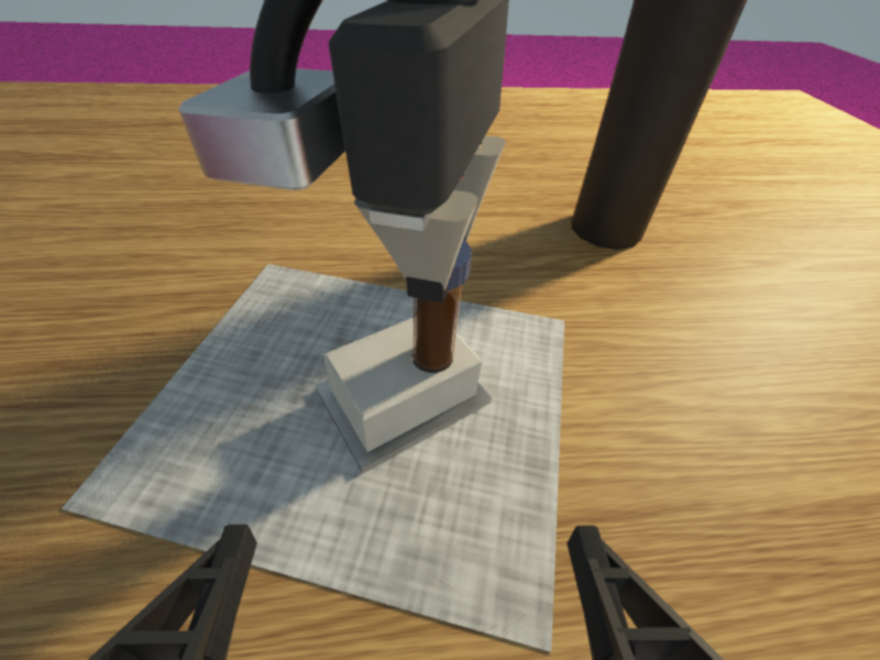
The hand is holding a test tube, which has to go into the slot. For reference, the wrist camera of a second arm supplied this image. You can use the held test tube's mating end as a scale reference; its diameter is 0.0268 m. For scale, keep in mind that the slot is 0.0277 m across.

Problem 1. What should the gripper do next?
It's lined up and straight, so push it straight in.

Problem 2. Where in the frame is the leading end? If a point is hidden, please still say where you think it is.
(433, 355)

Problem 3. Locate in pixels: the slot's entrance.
(432, 356)

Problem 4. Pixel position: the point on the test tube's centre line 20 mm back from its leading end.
(434, 334)

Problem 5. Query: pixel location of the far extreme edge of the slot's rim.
(433, 341)

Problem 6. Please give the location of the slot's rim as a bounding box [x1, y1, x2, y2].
[411, 341, 453, 373]

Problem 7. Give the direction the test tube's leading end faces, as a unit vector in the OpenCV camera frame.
[-0.04, 0.70, 0.72]

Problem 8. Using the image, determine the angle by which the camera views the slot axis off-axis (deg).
40.6°

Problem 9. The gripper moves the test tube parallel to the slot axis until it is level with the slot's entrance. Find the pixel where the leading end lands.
(433, 356)

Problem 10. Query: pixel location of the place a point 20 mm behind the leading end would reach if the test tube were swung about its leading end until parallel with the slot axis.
(434, 334)

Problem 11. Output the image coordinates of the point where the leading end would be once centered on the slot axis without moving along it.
(432, 355)
